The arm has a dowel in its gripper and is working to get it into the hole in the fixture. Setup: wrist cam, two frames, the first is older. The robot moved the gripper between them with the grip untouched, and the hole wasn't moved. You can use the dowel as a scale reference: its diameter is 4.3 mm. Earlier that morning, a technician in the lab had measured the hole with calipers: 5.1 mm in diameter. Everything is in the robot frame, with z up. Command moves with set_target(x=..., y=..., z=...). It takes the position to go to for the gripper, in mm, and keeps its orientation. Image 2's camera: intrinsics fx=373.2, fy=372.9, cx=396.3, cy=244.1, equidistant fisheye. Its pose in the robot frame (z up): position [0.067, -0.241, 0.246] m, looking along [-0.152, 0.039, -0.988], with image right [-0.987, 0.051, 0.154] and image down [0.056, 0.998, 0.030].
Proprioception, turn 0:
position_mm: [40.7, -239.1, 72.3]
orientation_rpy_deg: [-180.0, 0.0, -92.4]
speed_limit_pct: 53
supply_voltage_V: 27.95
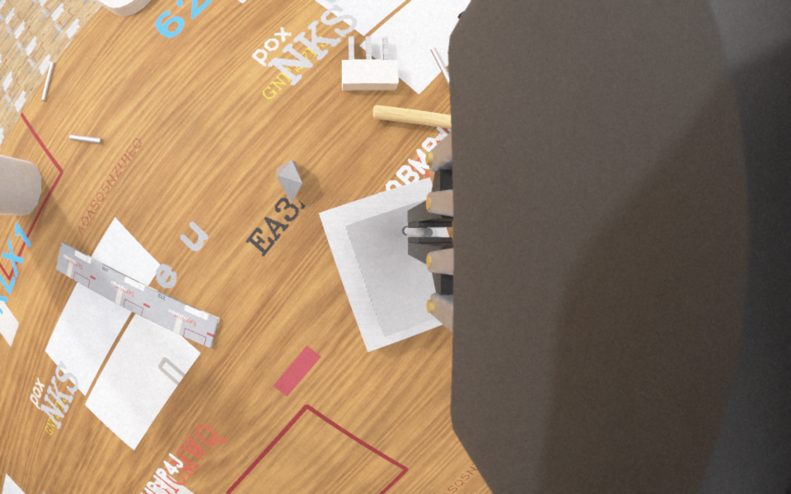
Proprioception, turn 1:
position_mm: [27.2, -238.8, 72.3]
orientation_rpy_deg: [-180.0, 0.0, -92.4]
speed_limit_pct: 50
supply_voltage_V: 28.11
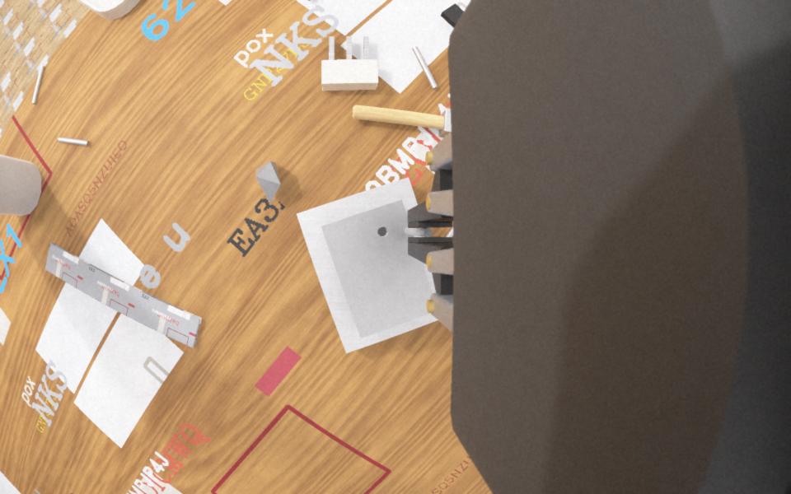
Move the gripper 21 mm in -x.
set_target(x=6.2, y=-238.8, z=72.3)
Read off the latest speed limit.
50%
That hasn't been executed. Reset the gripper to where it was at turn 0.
set_target(x=40.7, y=-239.1, z=72.3)
